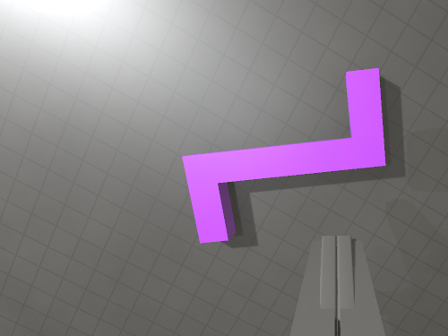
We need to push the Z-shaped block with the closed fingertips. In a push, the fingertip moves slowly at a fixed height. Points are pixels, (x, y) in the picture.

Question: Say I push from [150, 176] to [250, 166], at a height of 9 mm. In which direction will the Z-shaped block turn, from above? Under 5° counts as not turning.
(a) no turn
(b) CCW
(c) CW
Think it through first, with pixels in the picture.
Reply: In the picture, it goes mostly right.
The center of mass is at [285, 159].
The push's line passes through the center of mass.
Pushing right, through the center of mass, slides it with almost no turn.
Answer: a
